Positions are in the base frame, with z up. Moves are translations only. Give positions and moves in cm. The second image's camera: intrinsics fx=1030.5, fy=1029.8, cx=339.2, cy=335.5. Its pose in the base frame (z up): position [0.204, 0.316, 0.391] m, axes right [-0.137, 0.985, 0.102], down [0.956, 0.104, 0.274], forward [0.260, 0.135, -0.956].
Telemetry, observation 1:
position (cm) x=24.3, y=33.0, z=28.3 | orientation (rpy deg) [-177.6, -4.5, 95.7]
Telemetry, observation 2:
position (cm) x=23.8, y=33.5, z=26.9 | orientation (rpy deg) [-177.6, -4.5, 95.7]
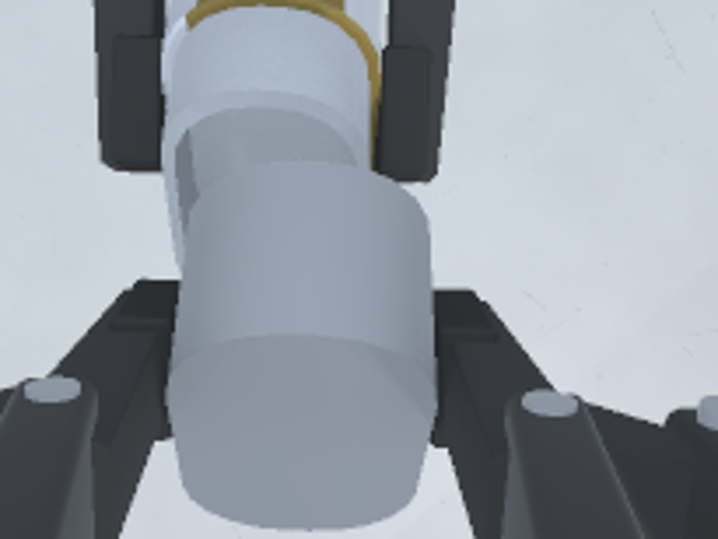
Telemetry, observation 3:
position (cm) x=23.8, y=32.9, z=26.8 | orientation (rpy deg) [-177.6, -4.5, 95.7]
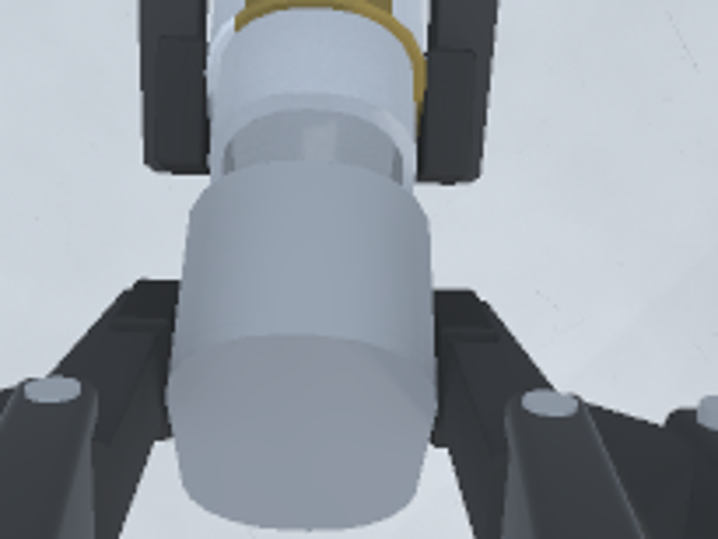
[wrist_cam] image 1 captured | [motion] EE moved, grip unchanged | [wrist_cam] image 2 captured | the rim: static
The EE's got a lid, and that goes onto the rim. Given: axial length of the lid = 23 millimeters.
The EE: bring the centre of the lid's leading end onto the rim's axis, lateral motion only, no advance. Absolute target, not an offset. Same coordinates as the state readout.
x=23.8, y=32.9, z=26.8

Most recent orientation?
[-177.6, -4.5, 95.7]

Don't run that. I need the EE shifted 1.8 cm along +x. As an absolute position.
x=25.6, y=32.9, z=26.8

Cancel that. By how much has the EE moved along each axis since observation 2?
x=0.0, y=-0.6, z=-0.1
